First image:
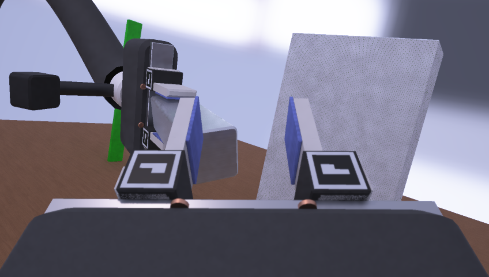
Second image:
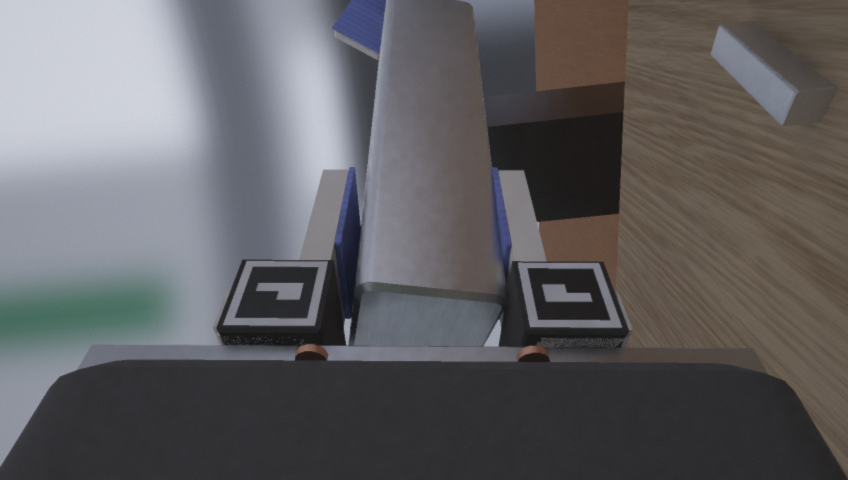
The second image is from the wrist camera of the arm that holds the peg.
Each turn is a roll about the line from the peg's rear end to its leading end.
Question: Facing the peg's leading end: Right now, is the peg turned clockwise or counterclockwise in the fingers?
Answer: counterclockwise
